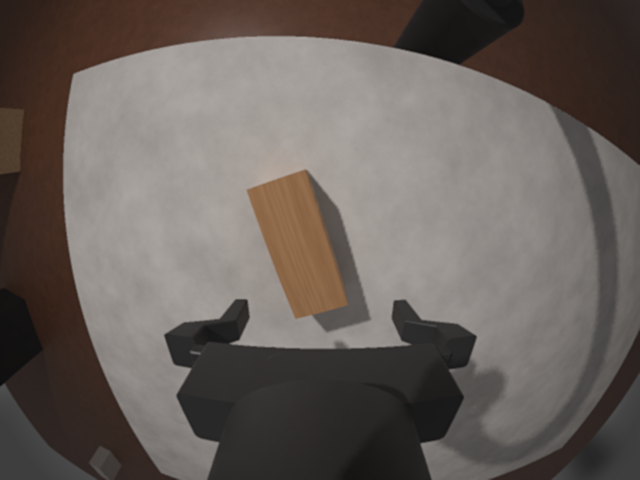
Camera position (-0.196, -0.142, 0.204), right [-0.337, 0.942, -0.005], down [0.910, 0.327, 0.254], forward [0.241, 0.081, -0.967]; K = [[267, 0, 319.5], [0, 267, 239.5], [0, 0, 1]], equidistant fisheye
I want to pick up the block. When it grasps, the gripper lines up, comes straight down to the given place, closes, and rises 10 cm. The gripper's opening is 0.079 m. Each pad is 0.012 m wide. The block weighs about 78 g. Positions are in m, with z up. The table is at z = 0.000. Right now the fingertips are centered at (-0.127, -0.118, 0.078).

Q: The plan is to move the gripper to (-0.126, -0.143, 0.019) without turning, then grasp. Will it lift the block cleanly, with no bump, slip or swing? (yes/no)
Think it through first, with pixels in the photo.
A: Open fingertips: (237, 260) and (342, 261)
Their height above the table: 0.019 m
Way in: clear.
The fingers overlap it by 0.013 m from their tips.
Width at the pads: 0.042 m
Once gripped, the pads press on it about 10° from head-on.
Weight: about 78 g
Center of mass: (300, 244), 0.013 m horizontally from the middle of where it's gripped
The pads can hold that.
Answer: yes

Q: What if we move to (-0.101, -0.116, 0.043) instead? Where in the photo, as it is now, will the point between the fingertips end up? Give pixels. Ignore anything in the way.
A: (310, 316)

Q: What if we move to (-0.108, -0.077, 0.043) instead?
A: (366, 325)

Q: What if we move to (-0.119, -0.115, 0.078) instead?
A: (320, 325)

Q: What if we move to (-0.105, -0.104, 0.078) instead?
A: (330, 348)

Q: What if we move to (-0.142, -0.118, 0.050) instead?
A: (328, 268)

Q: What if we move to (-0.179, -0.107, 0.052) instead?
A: (367, 218)

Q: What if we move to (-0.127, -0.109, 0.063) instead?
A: (334, 302)

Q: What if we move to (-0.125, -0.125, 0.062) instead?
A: (308, 297)
